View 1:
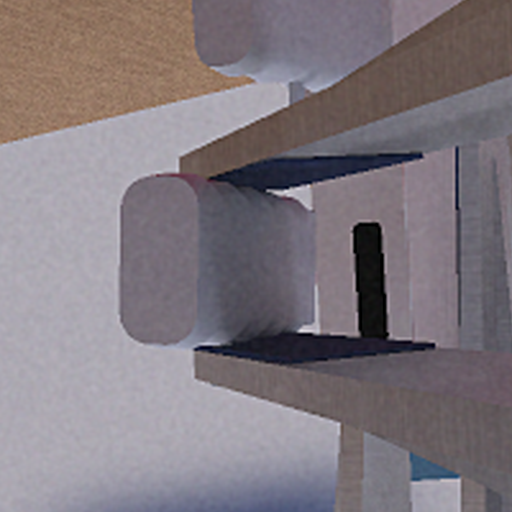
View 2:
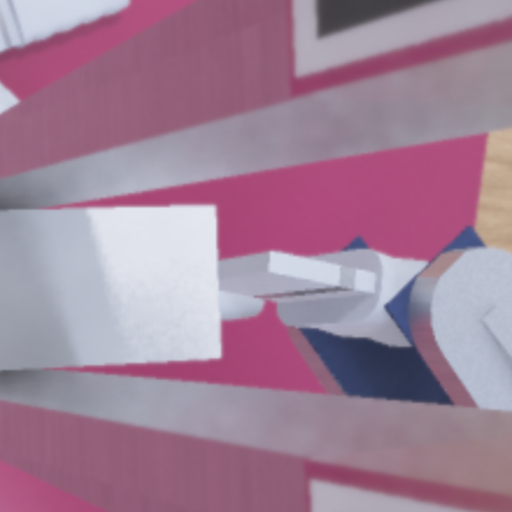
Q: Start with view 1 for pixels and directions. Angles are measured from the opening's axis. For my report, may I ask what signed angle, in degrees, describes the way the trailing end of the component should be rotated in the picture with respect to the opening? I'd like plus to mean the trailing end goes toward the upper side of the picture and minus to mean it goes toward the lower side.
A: -2°

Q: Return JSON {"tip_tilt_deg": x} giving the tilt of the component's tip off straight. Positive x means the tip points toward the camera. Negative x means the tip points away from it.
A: {"tip_tilt_deg": -12}

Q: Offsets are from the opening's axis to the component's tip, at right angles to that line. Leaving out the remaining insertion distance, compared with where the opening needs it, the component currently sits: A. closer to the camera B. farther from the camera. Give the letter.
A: B

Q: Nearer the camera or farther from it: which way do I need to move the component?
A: Nearer the camera.

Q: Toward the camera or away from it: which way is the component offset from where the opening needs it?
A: Away

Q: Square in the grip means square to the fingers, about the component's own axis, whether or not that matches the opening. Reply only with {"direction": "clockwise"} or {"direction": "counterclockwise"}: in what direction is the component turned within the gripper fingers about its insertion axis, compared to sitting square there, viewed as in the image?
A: {"direction": "clockwise"}

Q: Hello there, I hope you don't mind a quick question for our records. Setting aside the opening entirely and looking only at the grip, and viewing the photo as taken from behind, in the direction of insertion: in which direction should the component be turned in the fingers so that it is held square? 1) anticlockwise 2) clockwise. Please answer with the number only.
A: 1

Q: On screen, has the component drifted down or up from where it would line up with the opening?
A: Up

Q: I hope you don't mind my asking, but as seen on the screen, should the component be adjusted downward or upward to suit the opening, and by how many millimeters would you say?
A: Downward, 3.4 mm

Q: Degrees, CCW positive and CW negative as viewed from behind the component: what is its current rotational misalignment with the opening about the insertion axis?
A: -4°

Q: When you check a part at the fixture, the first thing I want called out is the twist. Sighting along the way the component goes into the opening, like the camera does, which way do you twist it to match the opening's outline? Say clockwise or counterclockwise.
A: counterclockwise

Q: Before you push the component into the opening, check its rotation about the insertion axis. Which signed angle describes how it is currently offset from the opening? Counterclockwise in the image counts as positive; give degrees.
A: -4°
